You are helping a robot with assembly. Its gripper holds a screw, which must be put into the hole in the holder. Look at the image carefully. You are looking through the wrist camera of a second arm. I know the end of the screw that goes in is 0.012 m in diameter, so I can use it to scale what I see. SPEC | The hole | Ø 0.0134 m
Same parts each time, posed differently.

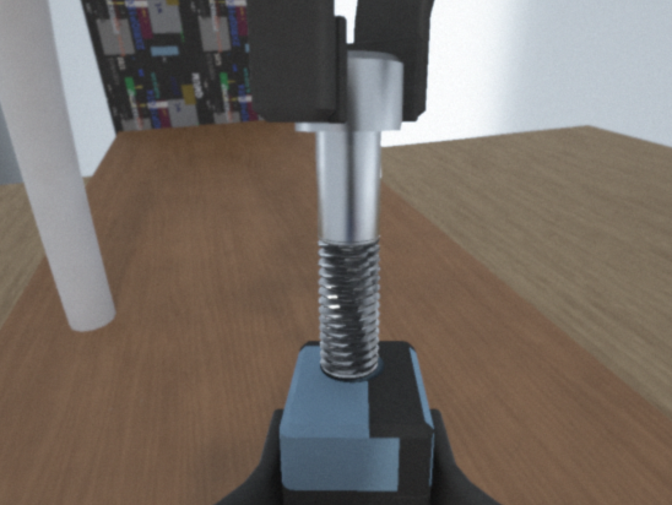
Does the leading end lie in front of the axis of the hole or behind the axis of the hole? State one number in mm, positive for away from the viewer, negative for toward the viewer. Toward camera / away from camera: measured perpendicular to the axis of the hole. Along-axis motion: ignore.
-2
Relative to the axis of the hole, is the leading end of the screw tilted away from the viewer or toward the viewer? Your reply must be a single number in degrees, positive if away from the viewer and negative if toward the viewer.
0
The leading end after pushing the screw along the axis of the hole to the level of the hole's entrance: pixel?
[349, 369]
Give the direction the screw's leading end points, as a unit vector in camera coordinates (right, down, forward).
[0.00, 0.96, 0.29]
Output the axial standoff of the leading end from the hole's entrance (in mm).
1

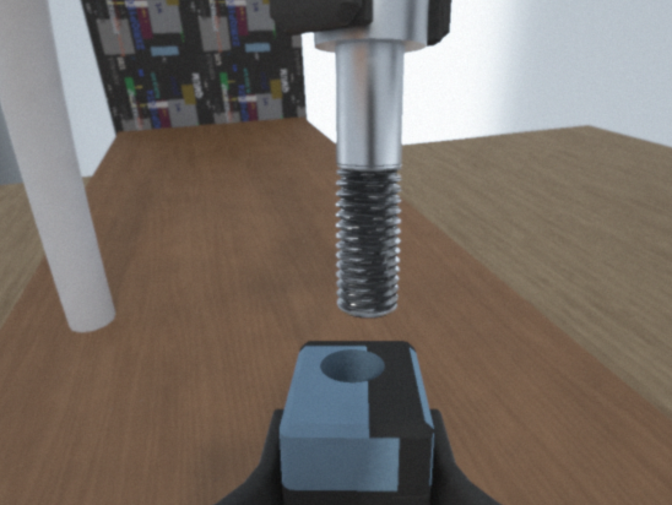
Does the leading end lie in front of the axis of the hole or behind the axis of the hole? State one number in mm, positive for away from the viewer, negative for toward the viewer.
-2
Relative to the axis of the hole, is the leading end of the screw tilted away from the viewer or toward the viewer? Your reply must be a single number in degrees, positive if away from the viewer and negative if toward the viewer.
0
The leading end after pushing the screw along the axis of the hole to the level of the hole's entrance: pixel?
[366, 370]
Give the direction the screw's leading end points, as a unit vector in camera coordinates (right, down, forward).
[0.00, 0.96, 0.29]
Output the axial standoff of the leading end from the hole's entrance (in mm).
14

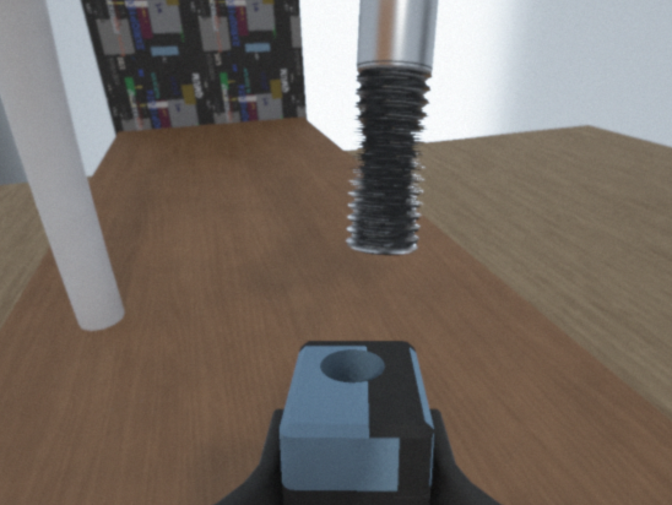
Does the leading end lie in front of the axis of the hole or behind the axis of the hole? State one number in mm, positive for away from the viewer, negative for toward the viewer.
-12
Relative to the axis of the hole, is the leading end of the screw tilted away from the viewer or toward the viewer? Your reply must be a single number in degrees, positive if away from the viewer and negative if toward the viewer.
-5
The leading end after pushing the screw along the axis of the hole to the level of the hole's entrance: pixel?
[379, 400]
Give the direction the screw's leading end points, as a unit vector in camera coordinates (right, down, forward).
[-0.05, 0.98, 0.21]
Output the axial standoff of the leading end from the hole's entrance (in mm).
29

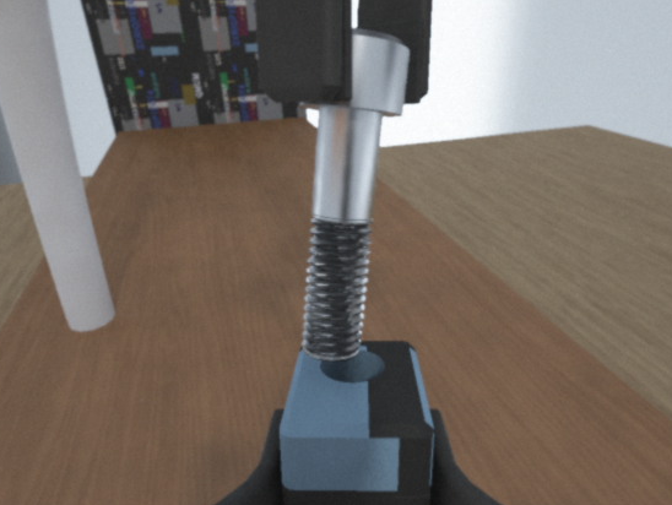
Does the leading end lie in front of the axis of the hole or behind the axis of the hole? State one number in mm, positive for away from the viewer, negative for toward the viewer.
-1
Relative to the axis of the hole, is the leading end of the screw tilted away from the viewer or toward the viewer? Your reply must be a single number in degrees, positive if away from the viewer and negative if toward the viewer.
-3
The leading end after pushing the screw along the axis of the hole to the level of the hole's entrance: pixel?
[331, 368]
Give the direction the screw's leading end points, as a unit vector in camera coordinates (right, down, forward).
[-0.09, 0.97, 0.23]
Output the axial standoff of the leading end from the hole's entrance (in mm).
4

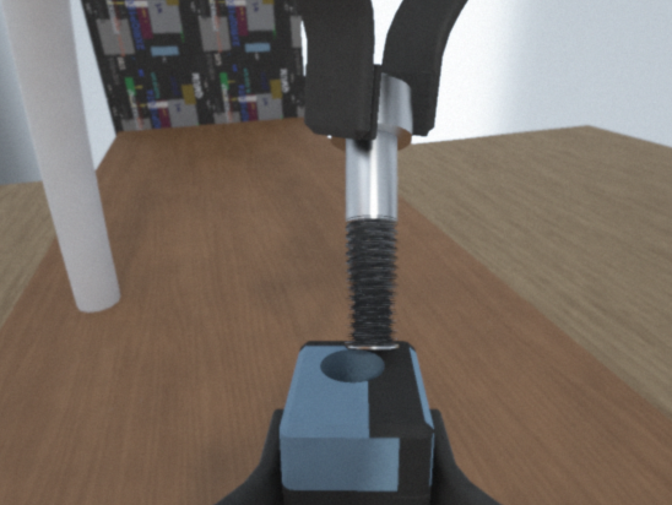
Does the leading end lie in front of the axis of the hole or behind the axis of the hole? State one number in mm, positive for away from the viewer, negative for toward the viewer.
+3
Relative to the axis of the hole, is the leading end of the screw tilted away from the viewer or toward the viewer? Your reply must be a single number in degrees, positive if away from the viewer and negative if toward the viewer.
-25
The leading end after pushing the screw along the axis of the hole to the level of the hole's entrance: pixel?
[371, 358]
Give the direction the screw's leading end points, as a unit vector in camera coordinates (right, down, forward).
[0.00, 0.99, -0.13]
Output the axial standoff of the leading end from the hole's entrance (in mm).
2

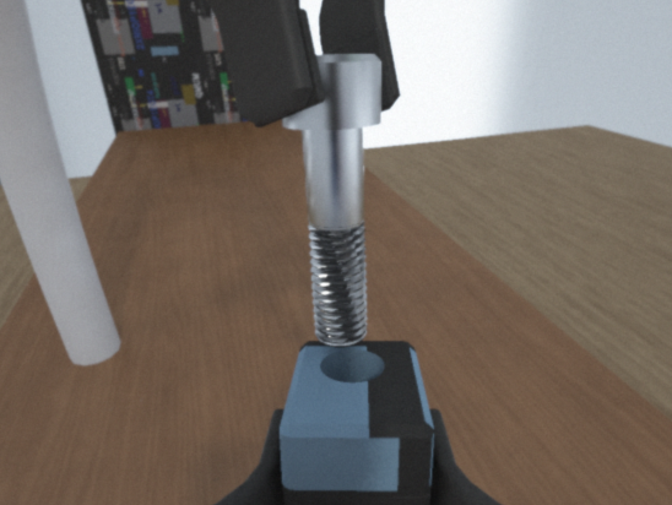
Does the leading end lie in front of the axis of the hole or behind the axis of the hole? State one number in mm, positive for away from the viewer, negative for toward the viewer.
+10
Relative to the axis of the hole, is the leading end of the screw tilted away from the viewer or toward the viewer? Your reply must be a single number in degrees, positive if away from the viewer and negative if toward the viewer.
+6
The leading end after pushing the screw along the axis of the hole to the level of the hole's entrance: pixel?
[341, 342]
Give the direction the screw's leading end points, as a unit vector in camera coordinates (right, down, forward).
[0.03, 0.92, 0.39]
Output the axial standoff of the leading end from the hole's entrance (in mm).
2

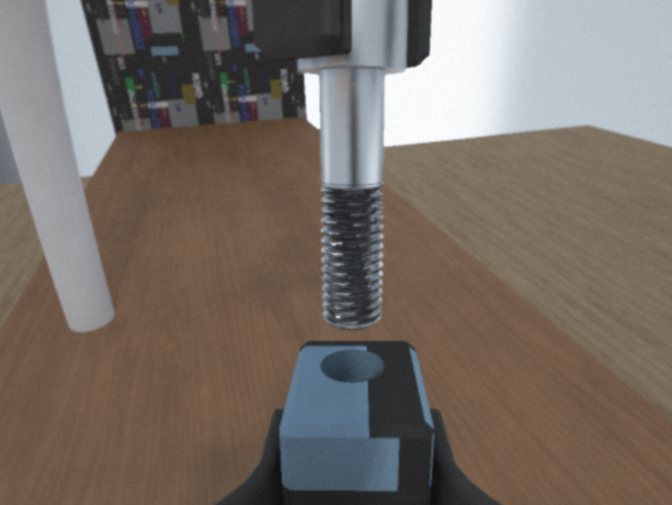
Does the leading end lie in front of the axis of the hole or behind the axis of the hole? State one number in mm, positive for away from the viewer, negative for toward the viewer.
0
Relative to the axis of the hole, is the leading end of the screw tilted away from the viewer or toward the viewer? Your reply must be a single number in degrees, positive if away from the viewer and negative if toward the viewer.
0
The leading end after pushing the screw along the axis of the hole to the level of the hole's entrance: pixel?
[352, 365]
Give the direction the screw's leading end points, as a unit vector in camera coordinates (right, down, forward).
[0.00, 0.96, 0.29]
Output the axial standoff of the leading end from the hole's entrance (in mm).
11

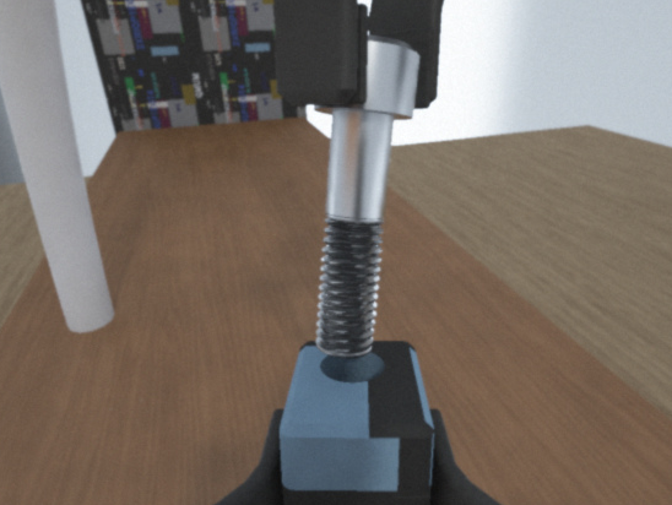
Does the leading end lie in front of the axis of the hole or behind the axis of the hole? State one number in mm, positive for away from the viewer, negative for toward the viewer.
+1
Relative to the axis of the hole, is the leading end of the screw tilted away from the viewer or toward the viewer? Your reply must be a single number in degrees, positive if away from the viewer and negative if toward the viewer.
-5
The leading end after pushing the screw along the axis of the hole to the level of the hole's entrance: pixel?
[344, 363]
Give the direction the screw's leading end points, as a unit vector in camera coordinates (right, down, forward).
[-0.08, 0.98, 0.21]
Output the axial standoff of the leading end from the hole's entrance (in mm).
4
